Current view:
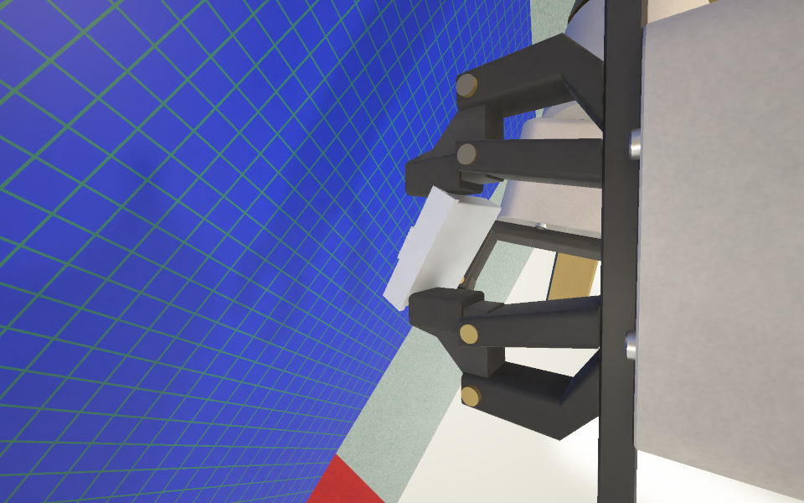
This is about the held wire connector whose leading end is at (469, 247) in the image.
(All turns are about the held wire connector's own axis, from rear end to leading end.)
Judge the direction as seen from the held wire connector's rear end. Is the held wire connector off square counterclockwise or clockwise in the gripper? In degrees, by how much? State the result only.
clockwise, 32°
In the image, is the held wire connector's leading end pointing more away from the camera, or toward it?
away
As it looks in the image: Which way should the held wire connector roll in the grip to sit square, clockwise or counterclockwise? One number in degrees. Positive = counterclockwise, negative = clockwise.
32
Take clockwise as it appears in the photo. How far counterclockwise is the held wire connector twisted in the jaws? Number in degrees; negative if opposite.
-32
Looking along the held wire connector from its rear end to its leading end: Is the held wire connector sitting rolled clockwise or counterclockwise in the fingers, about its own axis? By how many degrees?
clockwise, 32°
